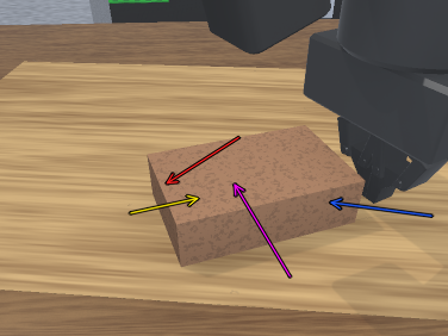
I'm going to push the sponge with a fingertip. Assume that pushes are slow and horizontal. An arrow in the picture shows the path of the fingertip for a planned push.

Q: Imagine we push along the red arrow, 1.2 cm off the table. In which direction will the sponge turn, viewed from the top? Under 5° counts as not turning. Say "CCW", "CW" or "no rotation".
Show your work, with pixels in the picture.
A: The push goes from (238, 137) to (167, 183).
In the picture, it goes mostly left.
The center of mass is at (250, 188).
The push's line passes above the center of mass.
Pushing left, above the center of mass, turns it counterclockwise.
Answer: CCW
